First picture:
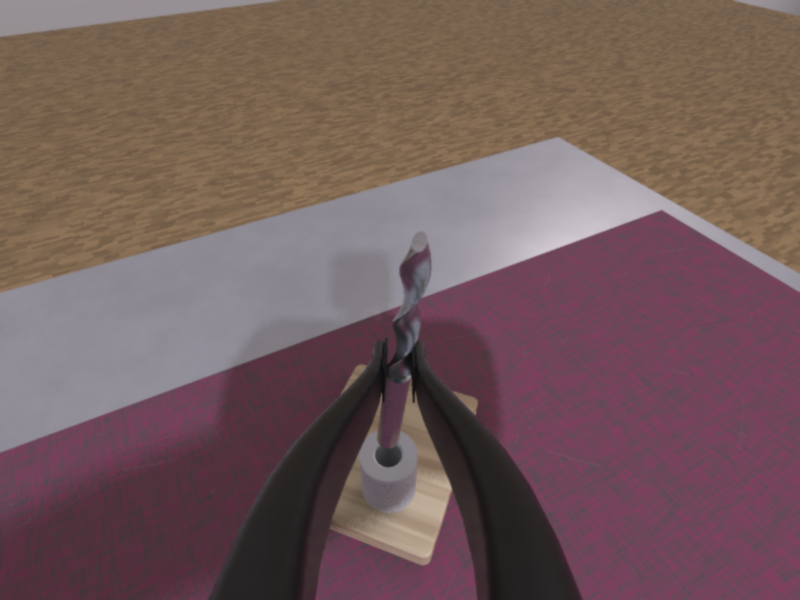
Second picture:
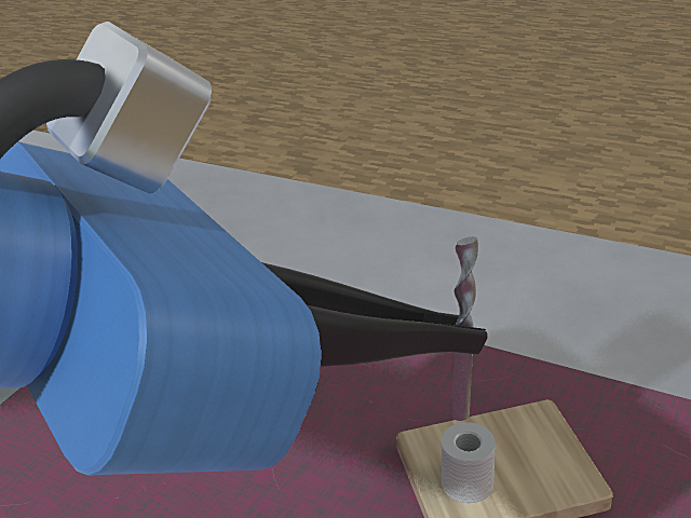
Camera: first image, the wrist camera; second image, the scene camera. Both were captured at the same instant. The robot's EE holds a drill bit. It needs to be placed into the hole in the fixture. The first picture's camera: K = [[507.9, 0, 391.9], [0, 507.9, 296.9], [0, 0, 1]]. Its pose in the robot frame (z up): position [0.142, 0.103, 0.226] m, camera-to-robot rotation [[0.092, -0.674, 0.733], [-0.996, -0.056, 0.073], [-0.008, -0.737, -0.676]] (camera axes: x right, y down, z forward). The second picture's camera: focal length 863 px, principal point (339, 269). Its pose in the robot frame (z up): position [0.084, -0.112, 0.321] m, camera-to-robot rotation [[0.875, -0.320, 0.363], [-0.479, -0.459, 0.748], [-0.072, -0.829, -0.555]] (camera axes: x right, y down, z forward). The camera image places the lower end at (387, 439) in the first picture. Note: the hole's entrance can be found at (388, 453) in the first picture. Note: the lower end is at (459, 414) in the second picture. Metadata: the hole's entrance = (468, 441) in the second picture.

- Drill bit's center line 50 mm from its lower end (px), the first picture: (400, 357)
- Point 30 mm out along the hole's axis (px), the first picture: (387, 411)
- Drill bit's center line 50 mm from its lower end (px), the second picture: (463, 332)
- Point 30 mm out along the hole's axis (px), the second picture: (468, 391)
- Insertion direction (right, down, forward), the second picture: [0.07, 0.83, 0.55]
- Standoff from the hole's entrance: 0.019 m
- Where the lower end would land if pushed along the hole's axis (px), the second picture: (459, 446)
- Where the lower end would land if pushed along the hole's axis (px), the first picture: (388, 465)

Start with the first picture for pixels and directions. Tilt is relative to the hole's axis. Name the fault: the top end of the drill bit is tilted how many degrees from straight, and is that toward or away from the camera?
3 degrees toward the camera

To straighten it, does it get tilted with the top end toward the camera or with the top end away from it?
Top away

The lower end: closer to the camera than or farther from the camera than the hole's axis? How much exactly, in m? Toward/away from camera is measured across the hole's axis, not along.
Closer, 0.005 m

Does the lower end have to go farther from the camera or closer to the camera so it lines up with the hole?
Farther

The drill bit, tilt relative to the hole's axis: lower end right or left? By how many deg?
Left, 5°

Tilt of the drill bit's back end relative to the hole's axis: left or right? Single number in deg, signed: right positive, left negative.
5
